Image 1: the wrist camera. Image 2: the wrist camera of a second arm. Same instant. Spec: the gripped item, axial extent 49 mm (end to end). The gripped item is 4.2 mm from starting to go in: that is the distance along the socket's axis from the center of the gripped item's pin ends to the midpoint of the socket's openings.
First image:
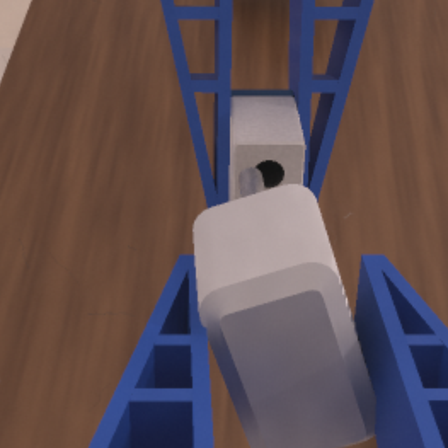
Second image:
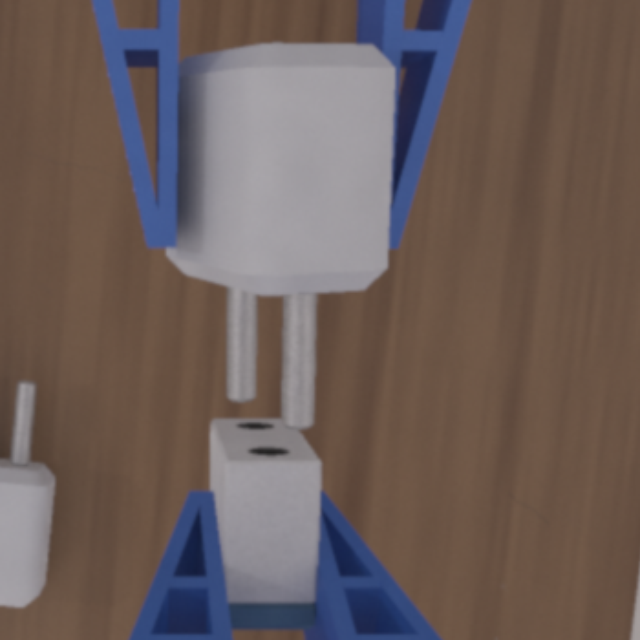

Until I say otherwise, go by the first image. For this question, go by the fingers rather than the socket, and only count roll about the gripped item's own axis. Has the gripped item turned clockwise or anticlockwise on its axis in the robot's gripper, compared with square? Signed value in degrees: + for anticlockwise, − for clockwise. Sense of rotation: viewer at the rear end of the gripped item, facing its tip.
19

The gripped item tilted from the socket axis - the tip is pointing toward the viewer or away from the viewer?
away

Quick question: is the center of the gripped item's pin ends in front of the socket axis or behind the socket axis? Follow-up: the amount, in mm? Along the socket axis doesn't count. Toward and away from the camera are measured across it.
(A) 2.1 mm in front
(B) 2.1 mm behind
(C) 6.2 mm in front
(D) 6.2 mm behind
A

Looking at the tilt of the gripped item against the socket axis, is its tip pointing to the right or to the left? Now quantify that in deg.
left, 1 degree

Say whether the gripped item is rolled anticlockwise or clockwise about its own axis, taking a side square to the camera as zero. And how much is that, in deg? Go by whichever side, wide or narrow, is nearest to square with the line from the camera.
anticlockwise, 7 degrees

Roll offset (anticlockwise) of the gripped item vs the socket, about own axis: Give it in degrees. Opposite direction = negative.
19
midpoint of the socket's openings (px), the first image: (266, 218)
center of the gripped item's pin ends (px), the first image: (265, 220)
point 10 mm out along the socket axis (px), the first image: (270, 247)
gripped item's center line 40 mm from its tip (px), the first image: (288, 345)
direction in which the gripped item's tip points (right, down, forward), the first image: [-0.02, -0.49, 0.87]
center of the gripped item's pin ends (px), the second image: (267, 412)
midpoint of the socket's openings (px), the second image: (261, 438)
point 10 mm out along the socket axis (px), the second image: (263, 369)
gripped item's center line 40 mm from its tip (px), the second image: (272, 121)
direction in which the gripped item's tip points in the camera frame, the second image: [0.01, 0.96, 0.27]
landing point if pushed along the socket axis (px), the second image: (267, 440)
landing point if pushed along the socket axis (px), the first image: (263, 209)
